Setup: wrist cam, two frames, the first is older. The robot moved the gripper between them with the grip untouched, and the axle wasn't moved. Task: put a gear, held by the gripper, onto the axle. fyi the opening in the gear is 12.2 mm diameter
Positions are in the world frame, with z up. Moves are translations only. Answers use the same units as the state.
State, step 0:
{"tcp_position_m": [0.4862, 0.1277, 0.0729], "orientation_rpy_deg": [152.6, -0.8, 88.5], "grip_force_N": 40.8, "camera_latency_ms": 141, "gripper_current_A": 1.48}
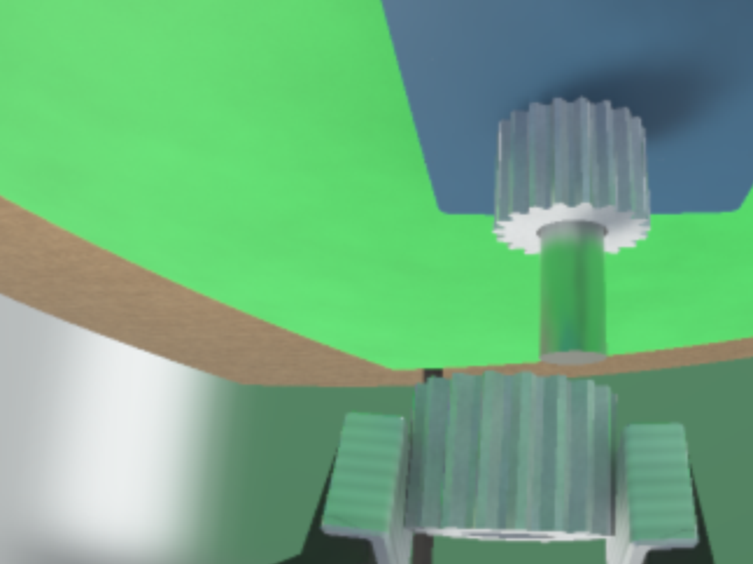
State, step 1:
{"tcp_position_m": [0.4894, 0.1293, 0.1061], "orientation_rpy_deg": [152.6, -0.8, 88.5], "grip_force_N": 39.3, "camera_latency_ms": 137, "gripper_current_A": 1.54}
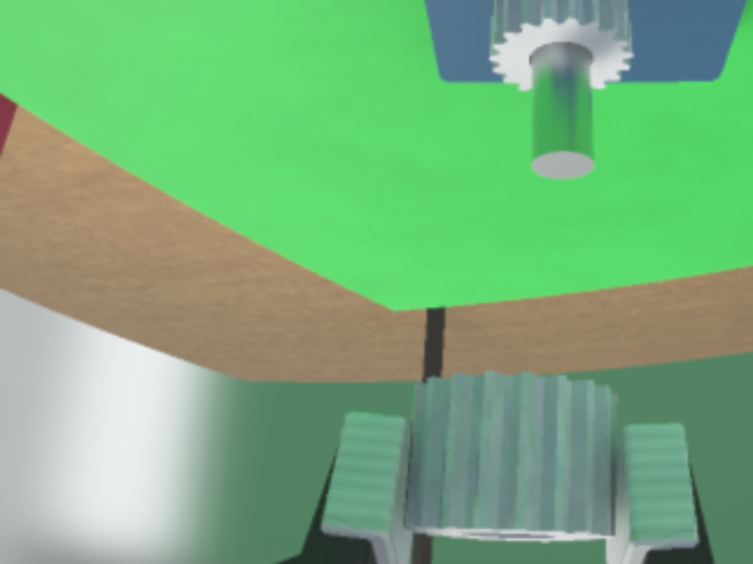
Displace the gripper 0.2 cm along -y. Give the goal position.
[0.4894, 0.1273, 0.1061]
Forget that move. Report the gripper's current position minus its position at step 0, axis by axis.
[0.0032, 0.0016, 0.0332]
